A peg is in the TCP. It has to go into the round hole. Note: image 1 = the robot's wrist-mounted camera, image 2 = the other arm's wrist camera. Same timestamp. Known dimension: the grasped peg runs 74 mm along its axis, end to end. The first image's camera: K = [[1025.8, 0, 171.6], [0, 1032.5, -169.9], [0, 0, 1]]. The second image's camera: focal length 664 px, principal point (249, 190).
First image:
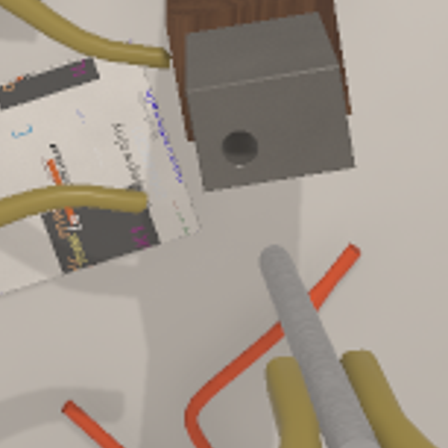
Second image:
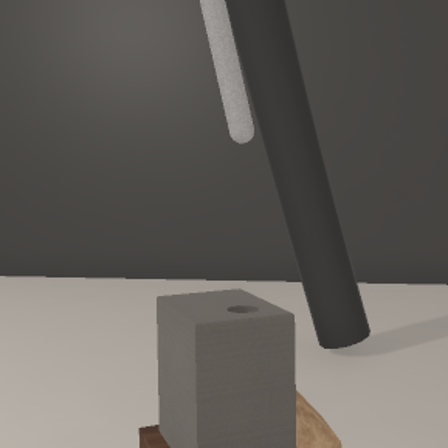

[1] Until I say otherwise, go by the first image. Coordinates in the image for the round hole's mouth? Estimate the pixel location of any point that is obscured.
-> (239, 148)
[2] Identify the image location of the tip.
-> (272, 256)
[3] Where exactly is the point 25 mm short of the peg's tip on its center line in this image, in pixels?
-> (294, 308)
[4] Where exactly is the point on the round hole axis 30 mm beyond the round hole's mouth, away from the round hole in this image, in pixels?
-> (247, 212)
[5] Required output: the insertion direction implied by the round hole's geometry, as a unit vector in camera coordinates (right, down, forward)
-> [0.01, -0.15, 0.99]
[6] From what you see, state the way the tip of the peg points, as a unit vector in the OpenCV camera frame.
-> [-0.06, 0.05, 1.00]
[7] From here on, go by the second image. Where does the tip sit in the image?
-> (244, 142)
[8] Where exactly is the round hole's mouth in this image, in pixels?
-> (243, 309)
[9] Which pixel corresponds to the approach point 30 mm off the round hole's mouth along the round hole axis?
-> (241, 195)
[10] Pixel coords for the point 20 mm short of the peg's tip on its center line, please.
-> (228, 70)
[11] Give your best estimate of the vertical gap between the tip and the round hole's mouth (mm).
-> 44.0
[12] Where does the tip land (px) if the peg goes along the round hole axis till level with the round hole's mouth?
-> (247, 305)
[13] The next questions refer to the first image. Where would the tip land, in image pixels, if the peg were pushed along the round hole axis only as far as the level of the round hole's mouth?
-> (257, 156)
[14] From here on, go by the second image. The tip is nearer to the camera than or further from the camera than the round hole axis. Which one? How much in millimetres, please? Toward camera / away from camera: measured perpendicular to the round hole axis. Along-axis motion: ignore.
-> 4.6 mm further
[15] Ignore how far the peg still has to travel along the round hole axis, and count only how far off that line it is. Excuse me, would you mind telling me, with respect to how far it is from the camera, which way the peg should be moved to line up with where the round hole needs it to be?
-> Nearer the camera
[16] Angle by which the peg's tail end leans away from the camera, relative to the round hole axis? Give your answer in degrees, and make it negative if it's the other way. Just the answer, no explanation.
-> +2
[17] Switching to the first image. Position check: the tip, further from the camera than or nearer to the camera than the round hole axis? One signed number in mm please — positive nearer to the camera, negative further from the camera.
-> -2.5
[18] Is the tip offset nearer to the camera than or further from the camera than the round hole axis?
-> Further
